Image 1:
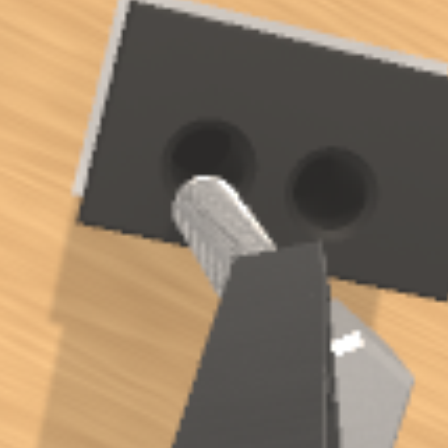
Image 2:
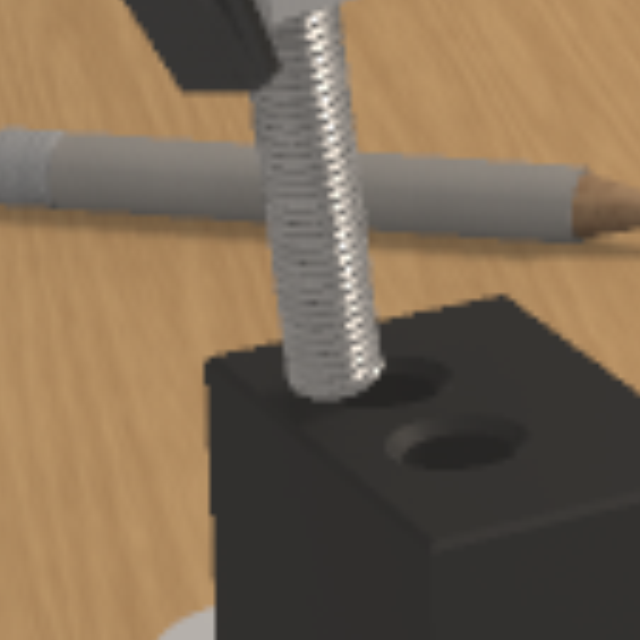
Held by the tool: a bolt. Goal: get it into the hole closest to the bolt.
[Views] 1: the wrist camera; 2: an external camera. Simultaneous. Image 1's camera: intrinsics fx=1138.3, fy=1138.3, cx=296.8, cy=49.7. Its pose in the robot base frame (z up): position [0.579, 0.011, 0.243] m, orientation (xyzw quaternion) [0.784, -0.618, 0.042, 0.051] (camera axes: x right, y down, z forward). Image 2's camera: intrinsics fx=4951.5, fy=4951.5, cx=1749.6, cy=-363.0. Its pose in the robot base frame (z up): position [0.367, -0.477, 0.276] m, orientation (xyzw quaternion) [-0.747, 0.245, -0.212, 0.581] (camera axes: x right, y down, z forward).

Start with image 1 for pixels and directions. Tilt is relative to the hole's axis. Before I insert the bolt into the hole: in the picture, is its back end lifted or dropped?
Dropped
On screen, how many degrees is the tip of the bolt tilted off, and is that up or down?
12°, up
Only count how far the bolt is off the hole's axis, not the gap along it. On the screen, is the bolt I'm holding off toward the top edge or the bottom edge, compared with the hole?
bottom
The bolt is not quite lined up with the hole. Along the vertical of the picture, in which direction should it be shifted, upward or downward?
Upward
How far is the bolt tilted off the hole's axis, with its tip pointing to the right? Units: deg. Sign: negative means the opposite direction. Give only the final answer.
-11
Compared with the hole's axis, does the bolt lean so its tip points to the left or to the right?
left
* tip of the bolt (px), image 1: [204, 205]
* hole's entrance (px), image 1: [208, 166]
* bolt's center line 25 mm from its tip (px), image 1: [249, 275]
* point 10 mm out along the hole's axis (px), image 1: [212, 175]
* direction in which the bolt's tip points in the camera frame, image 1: [-0.31, -0.24, 0.92]
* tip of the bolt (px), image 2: [334, 372]
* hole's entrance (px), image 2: [382, 381]
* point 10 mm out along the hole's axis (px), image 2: [379, 292]
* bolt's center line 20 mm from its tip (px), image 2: [315, 219]
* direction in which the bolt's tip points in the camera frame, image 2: [-0.04, 0.87, 0.50]
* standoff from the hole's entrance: 2 mm
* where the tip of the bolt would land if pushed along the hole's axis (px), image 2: [335, 393]
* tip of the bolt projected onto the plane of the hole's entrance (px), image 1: [204, 202]
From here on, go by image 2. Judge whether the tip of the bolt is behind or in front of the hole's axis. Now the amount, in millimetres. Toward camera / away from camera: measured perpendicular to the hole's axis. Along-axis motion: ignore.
in front, 3 mm
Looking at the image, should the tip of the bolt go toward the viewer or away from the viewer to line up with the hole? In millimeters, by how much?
away, 3 mm
